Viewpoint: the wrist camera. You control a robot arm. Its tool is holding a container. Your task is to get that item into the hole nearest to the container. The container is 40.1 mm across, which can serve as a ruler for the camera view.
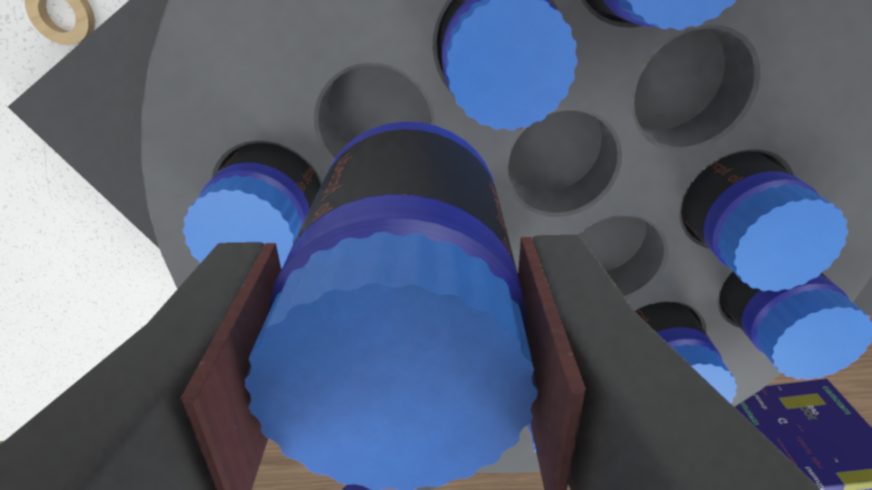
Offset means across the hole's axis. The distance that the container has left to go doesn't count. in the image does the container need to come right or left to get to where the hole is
left
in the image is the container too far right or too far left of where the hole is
too far right
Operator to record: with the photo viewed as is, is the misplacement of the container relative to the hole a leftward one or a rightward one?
Rightward
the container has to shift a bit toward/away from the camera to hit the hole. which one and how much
away, 11 mm
